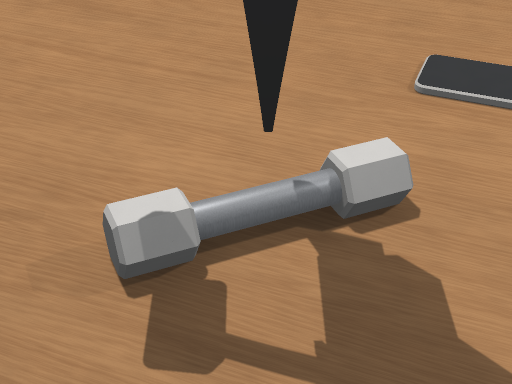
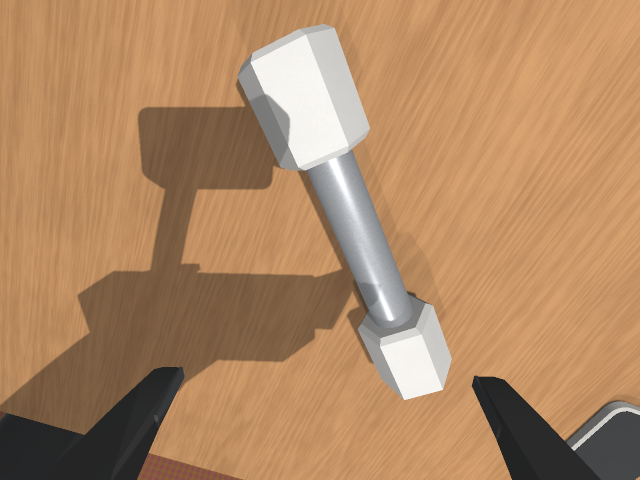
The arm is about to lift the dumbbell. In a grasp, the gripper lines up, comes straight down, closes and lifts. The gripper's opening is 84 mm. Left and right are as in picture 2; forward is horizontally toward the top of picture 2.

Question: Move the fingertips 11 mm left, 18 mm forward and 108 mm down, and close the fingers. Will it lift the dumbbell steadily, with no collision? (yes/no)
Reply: no

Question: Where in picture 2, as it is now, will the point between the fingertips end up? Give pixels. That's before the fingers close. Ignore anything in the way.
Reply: (309, 200)

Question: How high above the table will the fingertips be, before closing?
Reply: 3 mm
